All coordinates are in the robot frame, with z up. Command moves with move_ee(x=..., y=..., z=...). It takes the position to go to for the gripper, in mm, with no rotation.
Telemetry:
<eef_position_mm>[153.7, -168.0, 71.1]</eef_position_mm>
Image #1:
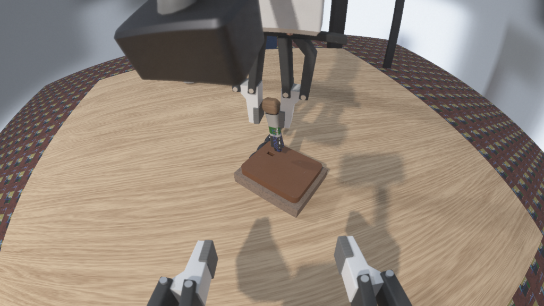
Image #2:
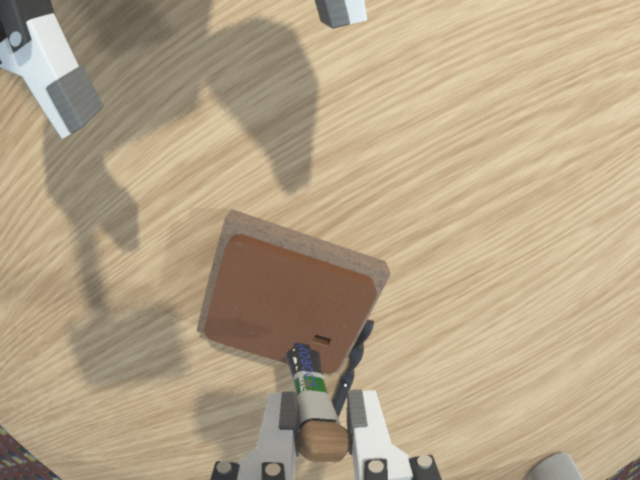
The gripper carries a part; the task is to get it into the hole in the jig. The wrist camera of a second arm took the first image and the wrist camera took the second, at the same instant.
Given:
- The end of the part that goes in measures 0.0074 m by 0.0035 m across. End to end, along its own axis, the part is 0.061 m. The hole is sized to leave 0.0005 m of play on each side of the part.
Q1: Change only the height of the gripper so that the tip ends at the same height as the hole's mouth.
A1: move_ee(x=153.7, y=-168.0, z=58.6)
